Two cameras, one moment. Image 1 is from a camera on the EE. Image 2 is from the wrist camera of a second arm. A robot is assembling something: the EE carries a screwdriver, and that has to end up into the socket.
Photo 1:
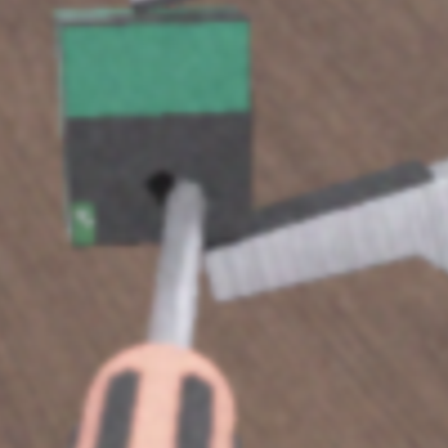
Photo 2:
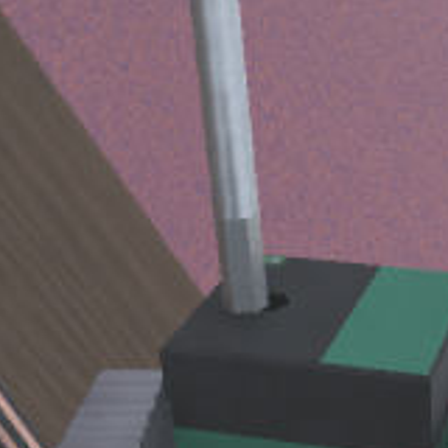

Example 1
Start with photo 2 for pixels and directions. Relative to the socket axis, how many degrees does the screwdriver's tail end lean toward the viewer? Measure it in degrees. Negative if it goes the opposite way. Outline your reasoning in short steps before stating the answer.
If it were straight, the screwdriver would be seen about 64° from end-on
It's seen about 73° from end-on
Its tail end leans 73 - 64 = 9° away from the viewer, so its tip points toward the viewer
Final answer: -9
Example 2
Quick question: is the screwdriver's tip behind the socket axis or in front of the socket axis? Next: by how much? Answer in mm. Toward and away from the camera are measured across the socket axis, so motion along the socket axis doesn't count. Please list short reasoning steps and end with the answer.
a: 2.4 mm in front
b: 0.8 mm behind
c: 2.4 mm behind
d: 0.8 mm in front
Tip at (246, 309), socket at (267, 301)
Gap along the axis ≈ 0.5 mm
Pushed straight in, it lands at (246, 313)
Its miss has a component of 10.3 px toward the viewer
Scale that way ≈ 4.21 px/mm
Offset = 10.3 / 4.21 = 2.4 mm
Final answer: a
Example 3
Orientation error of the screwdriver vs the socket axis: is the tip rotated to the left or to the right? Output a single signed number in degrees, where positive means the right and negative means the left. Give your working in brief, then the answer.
Tip at (246, 309)
30 mm back along its center line: (214, 4)
If it were straight, that would be at (220, 11)
The difference has a component of 6.2 px to the left
At about 10.88 px/mm, that's 6.2 / 10.88 = 0.6 mm
Its tail end leans asin(0.6 / 30) = 1° that way, so its tip points to the right
Final answer: 1
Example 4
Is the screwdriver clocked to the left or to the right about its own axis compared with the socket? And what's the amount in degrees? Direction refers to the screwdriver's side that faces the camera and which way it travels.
Hard to tell from this view: somewhere between 3 degrees right and 33 degrees right. A closer look or another angle would help.
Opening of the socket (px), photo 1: (162, 188)
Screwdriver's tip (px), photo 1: (187, 197)
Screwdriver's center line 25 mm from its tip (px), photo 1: (180, 253)
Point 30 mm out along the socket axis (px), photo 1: (188, 234)
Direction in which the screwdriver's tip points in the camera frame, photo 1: [0.01, -0.51, 0.86]
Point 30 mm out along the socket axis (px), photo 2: (245, 9)
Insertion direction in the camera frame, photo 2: [0.02, 0.85, 0.53]
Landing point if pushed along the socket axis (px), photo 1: (186, 196)
